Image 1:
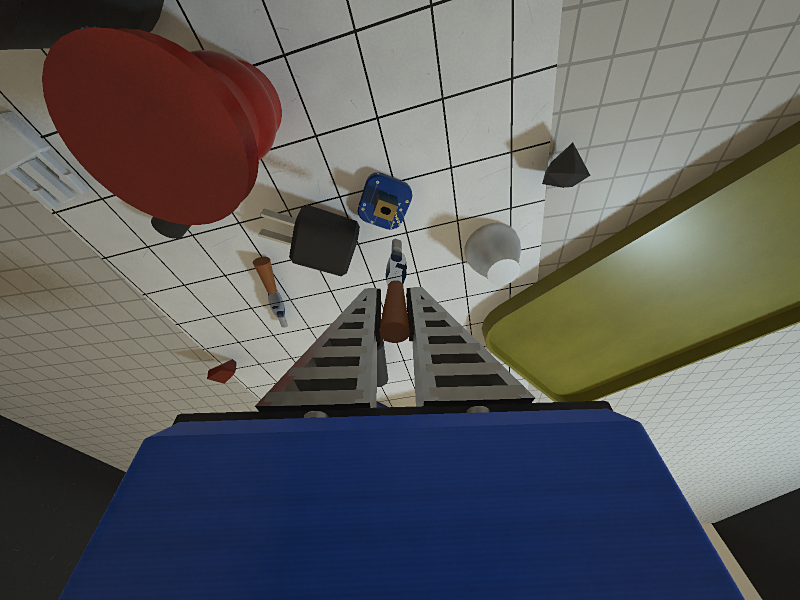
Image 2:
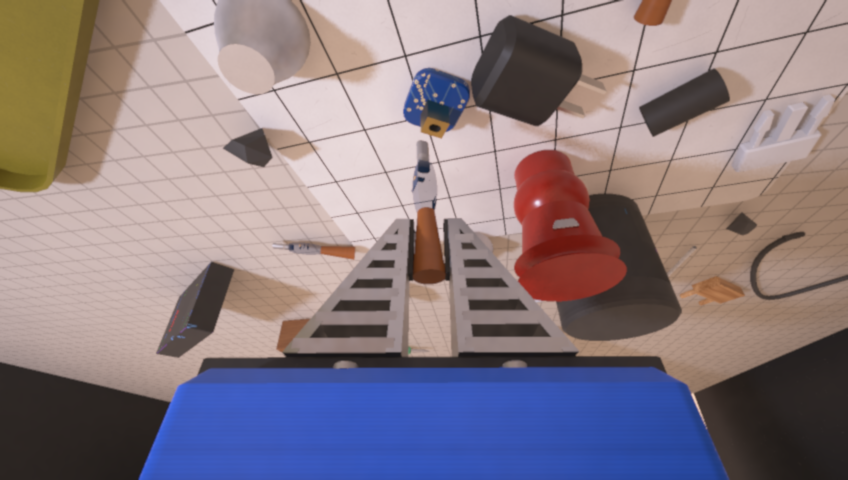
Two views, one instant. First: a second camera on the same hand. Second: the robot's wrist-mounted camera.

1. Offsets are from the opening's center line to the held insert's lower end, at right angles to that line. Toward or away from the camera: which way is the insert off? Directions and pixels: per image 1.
Away from the camera

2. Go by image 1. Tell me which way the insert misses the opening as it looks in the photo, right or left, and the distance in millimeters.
Right, 5.3 millimeters

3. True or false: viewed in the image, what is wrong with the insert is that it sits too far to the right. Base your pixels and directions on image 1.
True

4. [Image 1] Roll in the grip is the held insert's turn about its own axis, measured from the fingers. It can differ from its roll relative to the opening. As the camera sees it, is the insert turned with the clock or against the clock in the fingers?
with

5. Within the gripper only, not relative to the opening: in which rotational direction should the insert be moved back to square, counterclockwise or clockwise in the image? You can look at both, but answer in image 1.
Counterclockwise

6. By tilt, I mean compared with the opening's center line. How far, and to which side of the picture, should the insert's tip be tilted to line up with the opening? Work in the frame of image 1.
2° to the left

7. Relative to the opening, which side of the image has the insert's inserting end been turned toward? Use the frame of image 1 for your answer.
Right

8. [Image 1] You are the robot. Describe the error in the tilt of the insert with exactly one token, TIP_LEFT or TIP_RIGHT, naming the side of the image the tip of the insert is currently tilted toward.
TIP_RIGHT
